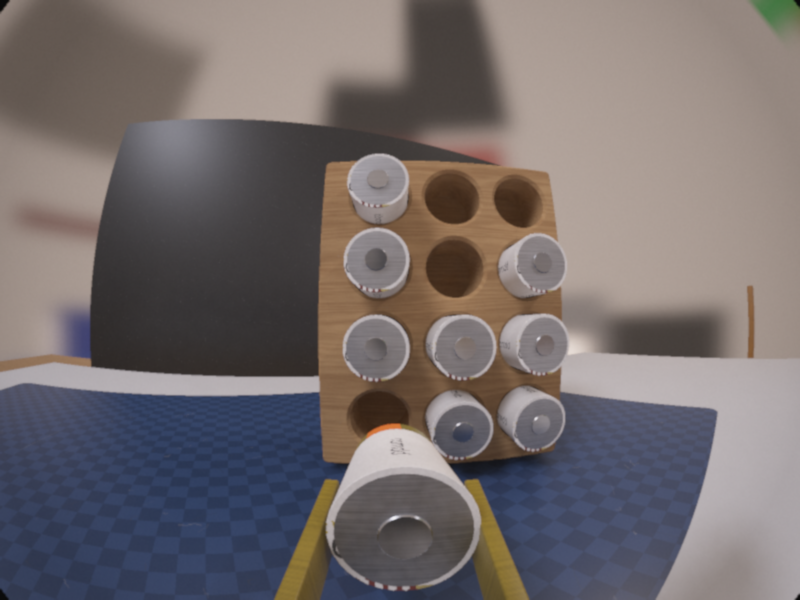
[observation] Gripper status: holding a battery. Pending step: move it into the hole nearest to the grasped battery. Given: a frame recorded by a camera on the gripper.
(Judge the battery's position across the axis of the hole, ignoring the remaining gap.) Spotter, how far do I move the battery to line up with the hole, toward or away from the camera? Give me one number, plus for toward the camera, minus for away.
-2 mm

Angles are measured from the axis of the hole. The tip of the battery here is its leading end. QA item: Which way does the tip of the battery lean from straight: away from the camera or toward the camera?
The tip leans 10.9° away from the camera.

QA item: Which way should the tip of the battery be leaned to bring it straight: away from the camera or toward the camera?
The tip should be leaned 10.9° toward the camera.

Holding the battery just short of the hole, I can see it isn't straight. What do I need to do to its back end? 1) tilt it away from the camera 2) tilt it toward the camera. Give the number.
1

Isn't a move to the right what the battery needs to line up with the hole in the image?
No

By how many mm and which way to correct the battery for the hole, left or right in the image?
10 mm left
